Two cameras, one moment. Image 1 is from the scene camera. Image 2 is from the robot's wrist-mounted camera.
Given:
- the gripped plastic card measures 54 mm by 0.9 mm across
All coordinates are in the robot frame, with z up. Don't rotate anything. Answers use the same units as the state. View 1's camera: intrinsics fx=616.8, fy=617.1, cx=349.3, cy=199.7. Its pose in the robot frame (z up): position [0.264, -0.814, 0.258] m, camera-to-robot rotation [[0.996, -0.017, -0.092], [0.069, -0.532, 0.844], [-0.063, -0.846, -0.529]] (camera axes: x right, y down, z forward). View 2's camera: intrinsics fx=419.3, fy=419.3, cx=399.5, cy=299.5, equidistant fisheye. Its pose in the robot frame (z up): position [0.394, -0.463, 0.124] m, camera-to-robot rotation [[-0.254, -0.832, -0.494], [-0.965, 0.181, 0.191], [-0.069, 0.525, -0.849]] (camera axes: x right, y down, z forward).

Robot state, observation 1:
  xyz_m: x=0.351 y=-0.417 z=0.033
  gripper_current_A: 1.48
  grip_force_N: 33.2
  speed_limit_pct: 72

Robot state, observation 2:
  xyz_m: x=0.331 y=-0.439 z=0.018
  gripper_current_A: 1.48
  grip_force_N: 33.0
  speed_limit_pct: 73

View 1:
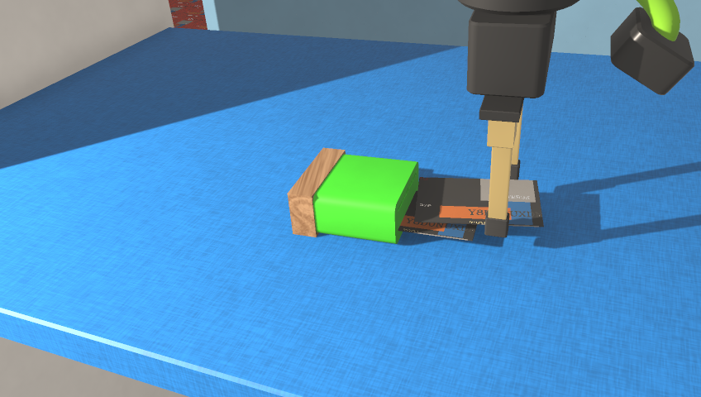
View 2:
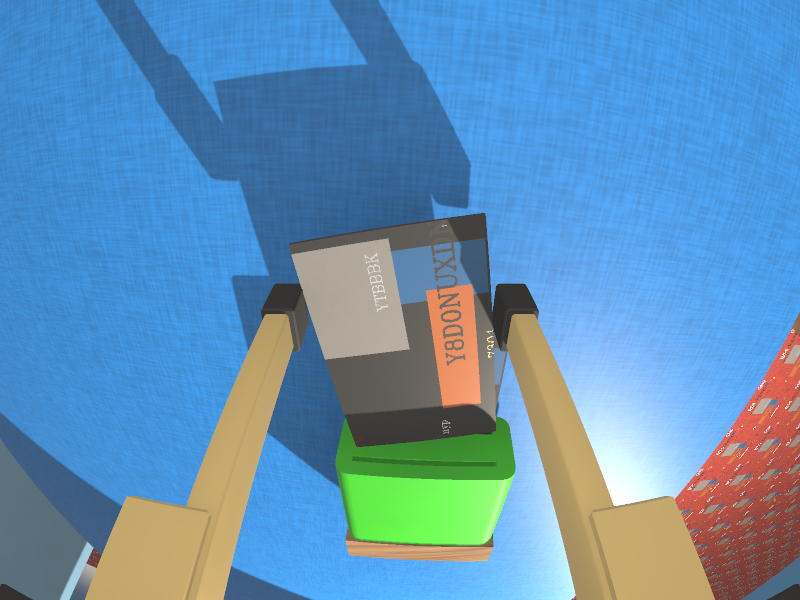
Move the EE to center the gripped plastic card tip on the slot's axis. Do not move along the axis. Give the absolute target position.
x=0.331 y=-0.439 z=0.024
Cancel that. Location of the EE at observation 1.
x=0.351 y=-0.417 z=0.033
